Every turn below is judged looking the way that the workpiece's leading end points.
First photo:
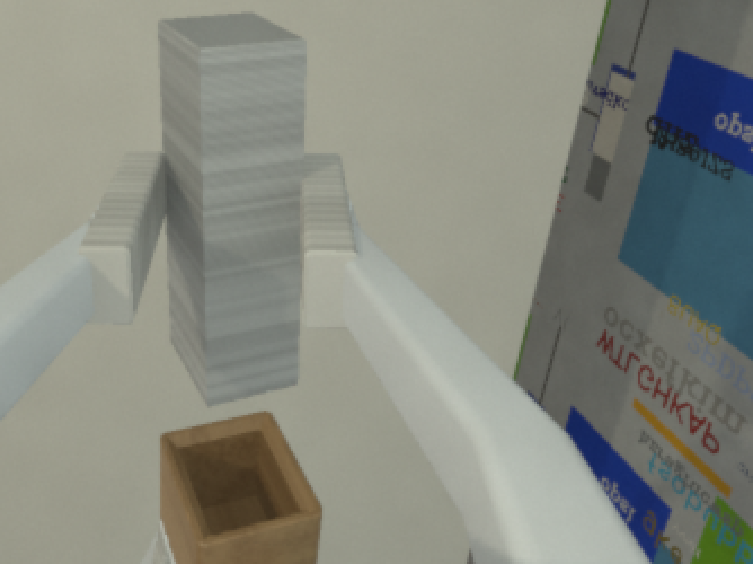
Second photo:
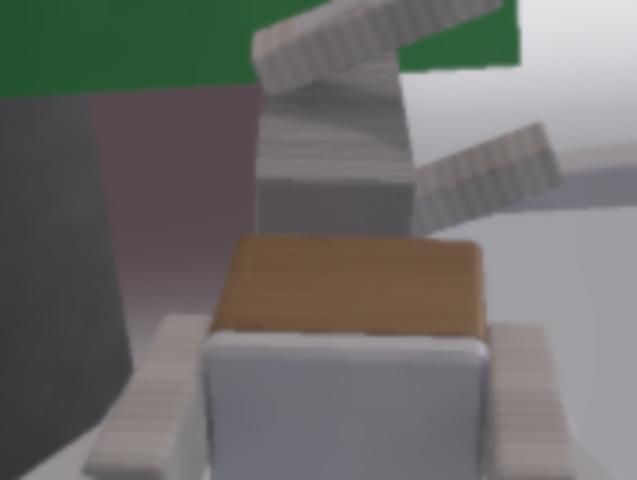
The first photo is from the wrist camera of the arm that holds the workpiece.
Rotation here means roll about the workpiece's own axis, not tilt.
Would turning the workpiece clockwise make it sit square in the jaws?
yes
